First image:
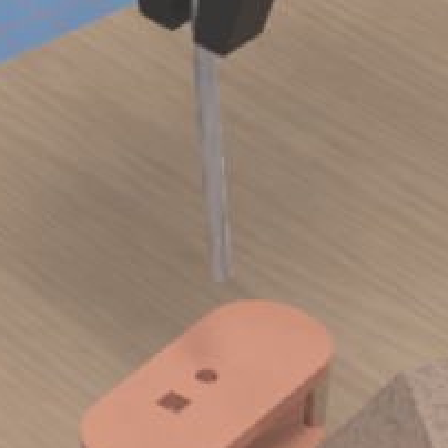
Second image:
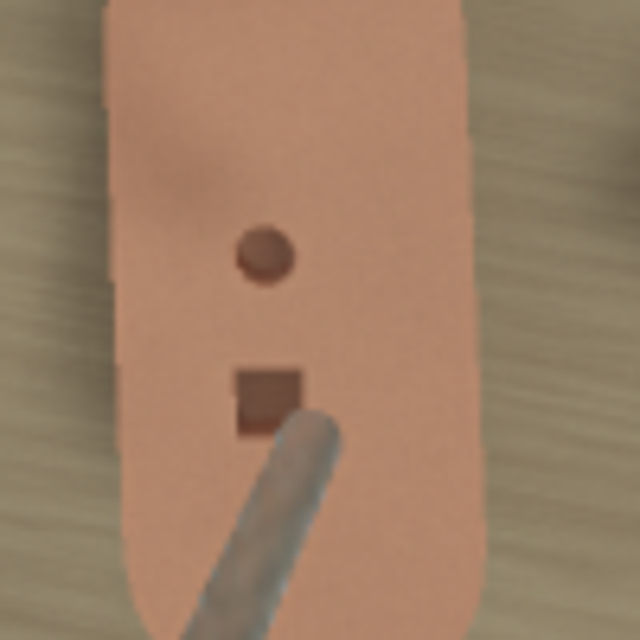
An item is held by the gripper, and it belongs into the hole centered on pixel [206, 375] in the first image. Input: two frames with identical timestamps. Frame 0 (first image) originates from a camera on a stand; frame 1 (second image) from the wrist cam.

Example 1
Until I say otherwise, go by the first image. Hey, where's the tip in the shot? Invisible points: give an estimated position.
(220, 275)
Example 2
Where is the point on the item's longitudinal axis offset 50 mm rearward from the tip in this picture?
(205, 67)
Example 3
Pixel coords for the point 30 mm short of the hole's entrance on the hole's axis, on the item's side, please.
(213, 267)
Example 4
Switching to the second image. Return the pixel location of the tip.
(311, 440)
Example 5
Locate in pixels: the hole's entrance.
(264, 256)
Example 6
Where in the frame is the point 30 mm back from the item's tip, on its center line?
(233, 615)
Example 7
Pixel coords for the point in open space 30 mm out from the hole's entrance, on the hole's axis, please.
(252, 383)
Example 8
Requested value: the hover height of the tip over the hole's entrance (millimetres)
32 mm
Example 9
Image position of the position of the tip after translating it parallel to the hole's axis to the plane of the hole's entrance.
(316, 297)
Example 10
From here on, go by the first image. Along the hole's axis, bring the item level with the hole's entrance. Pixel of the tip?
(213, 390)
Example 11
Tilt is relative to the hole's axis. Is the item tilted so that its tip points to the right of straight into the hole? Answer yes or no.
yes
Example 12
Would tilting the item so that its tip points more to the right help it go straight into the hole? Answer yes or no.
no
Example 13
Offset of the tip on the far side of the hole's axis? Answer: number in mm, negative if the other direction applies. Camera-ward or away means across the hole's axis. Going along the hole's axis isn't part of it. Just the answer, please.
-5
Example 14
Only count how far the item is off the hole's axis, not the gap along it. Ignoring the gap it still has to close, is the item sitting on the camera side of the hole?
Yes
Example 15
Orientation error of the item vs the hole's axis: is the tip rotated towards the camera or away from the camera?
Towards
